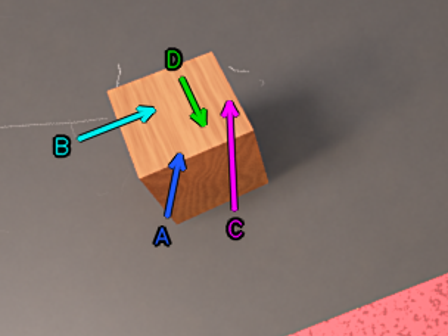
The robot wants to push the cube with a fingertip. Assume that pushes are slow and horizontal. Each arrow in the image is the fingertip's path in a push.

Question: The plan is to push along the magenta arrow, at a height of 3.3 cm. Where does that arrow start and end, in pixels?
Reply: From (234, 209) to (229, 103)

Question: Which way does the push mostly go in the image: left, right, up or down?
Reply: up

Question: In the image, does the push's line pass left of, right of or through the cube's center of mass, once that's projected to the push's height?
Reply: Right of it

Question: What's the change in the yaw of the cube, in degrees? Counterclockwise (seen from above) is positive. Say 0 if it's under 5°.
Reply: 33
